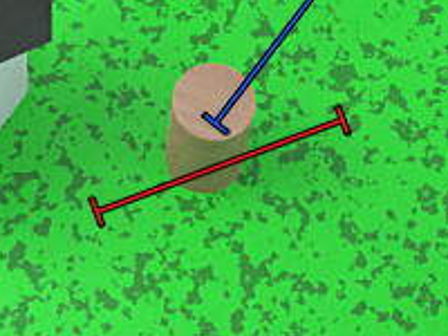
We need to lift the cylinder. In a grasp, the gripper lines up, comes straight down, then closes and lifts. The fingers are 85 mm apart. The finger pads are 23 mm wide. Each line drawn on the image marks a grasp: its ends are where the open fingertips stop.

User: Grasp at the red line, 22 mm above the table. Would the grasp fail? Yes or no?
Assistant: No
